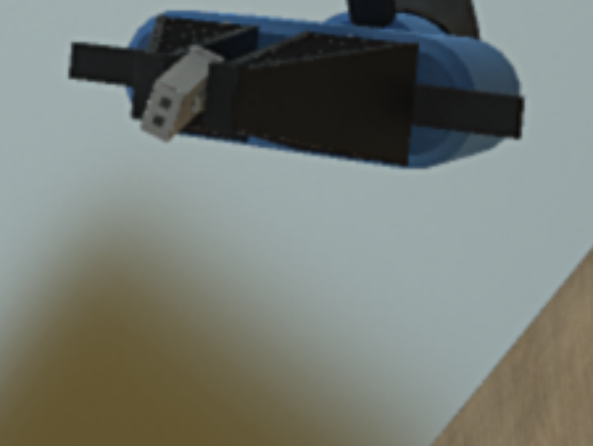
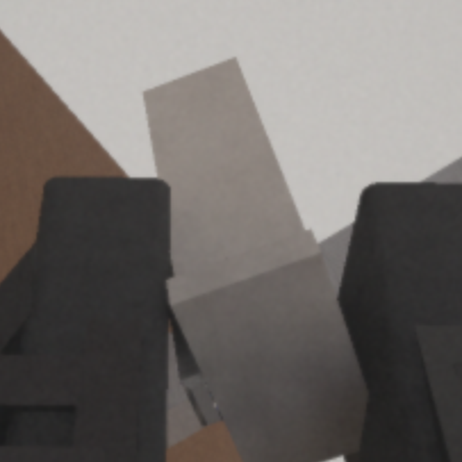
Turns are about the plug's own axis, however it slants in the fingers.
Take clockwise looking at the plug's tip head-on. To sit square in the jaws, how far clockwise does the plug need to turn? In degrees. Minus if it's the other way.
-21

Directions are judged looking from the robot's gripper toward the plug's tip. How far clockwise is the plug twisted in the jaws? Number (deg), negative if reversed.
-21

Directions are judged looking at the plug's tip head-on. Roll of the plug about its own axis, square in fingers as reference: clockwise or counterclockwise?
clockwise

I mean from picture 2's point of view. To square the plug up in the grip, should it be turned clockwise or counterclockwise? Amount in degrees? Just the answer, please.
clockwise, 21°
